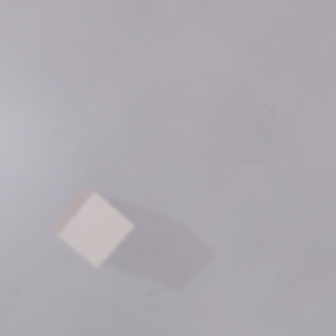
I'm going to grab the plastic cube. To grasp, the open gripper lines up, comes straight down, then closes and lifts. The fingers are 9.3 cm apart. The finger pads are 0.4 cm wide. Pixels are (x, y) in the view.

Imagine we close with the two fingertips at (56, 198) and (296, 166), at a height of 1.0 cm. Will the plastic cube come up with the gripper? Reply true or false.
false
